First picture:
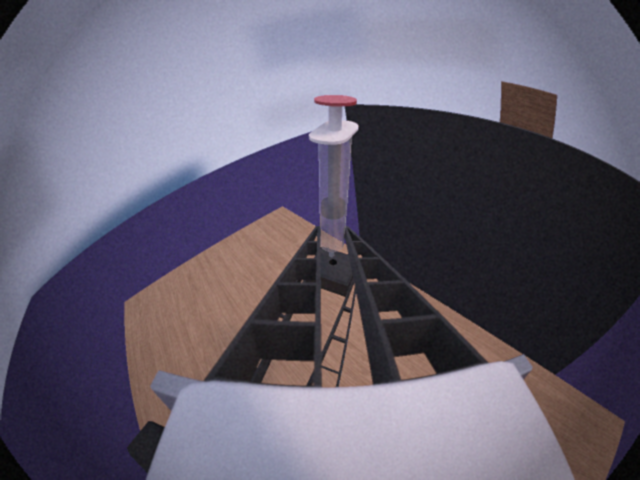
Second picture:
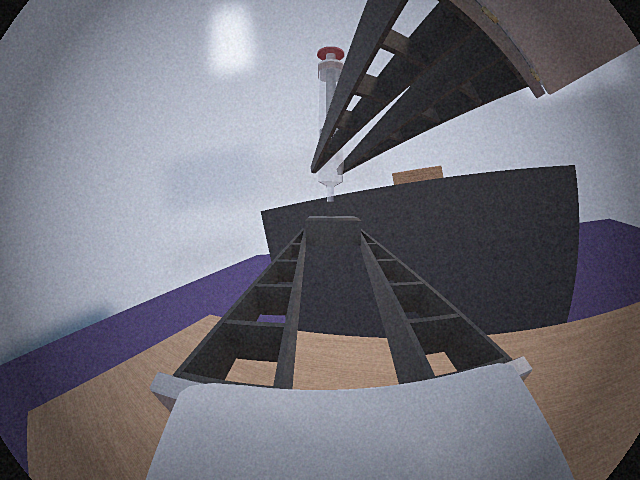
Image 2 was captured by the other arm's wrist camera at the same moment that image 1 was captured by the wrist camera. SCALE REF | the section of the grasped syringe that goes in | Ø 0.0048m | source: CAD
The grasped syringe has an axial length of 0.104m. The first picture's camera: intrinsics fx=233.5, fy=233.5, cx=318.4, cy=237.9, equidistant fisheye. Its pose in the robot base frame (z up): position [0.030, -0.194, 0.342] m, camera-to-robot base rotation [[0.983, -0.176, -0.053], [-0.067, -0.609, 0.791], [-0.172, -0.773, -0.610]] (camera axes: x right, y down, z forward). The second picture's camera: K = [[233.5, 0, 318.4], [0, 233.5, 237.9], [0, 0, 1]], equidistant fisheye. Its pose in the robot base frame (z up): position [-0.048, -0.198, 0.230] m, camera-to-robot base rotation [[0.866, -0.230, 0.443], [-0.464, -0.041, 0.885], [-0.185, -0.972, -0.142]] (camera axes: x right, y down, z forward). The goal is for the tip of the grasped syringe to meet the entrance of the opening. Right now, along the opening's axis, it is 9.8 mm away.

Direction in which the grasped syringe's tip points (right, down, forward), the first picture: [0.02, 0.70, 0.72]
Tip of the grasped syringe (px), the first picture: (331, 255)
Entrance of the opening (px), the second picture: (330, 216)
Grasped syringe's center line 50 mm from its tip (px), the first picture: (333, 196)
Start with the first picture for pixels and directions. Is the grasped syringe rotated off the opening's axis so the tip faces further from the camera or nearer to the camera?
Further
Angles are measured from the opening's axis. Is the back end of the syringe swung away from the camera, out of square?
No
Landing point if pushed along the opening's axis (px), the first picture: (331, 264)
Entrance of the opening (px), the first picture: (333, 262)
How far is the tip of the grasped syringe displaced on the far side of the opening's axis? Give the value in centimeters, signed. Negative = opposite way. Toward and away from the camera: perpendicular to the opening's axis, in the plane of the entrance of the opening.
-0.2
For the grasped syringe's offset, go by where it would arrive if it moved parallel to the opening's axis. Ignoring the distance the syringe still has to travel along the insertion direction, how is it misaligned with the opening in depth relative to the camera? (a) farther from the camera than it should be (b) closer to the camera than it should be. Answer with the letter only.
b
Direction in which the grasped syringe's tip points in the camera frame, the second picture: [-0.01, 0.98, 0.20]
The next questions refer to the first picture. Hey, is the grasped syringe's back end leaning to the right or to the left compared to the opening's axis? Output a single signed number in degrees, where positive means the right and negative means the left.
0
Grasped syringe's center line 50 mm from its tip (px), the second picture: (330, 123)
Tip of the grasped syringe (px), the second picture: (330, 201)
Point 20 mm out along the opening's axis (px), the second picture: (330, 185)
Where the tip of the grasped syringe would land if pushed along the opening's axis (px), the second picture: (330, 216)
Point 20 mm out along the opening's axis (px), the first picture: (334, 242)
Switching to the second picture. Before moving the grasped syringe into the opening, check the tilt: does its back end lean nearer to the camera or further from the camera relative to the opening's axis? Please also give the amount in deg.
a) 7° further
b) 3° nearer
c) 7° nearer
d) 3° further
b
